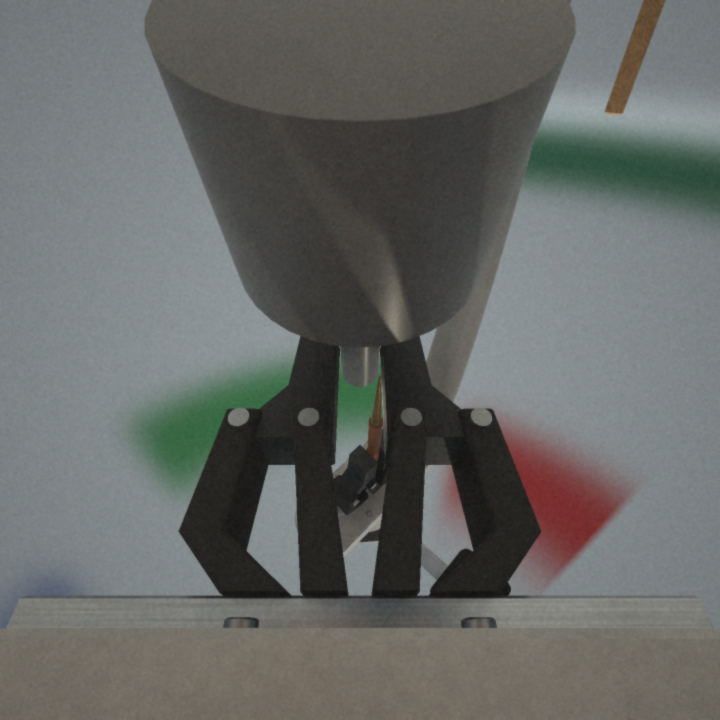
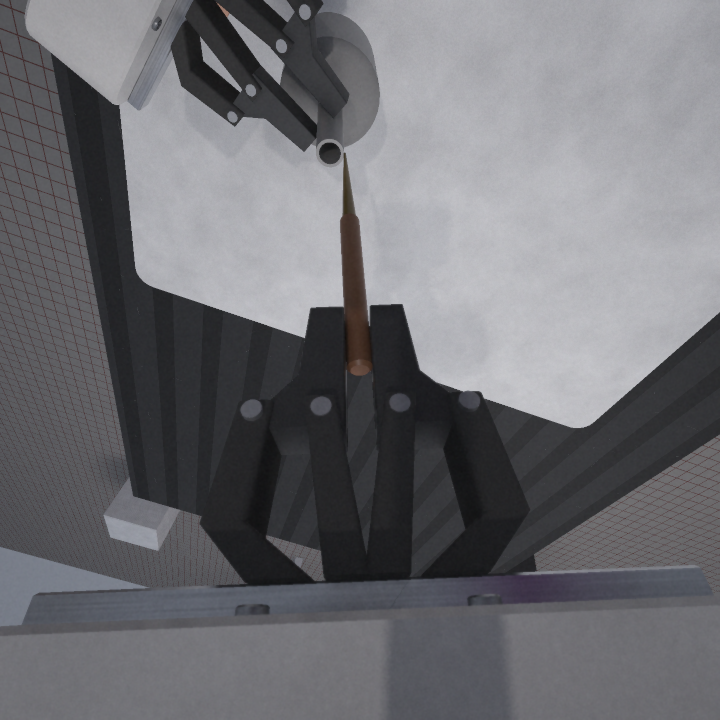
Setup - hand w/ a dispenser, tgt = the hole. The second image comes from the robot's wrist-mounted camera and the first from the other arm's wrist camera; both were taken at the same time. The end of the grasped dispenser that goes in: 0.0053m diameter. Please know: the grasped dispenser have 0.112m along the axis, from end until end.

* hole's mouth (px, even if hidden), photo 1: x=359, y=370
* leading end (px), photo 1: x=380, y=376
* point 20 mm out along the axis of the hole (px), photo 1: x=359, y=394
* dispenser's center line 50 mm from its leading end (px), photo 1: x=375, y=423
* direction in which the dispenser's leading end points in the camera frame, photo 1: [0.00, -0.48, -0.88]
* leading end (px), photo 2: x=344, y=153
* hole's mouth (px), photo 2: x=329, y=153
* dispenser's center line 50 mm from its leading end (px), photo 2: x=349, y=225
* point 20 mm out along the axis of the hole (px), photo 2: x=329, y=177
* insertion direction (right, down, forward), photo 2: [-0.04, -0.81, 0.59]
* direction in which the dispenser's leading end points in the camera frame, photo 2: [-0.06, -0.81, 0.58]
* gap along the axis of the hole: 8 mm
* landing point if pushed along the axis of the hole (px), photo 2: x=344, y=144
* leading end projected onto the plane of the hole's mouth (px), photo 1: x=381, y=366
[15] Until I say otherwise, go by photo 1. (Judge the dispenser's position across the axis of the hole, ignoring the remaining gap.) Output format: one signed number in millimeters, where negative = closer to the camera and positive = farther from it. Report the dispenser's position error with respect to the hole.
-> 2
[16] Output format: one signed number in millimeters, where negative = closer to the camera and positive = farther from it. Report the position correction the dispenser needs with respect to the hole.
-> -2
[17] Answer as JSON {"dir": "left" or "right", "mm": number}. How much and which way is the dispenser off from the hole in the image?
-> {"dir": "right", "mm": 7}
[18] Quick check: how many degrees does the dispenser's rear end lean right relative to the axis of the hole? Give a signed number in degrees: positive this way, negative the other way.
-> +0.2
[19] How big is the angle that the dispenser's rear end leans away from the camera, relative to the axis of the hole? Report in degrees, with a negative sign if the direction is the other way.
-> +1.1
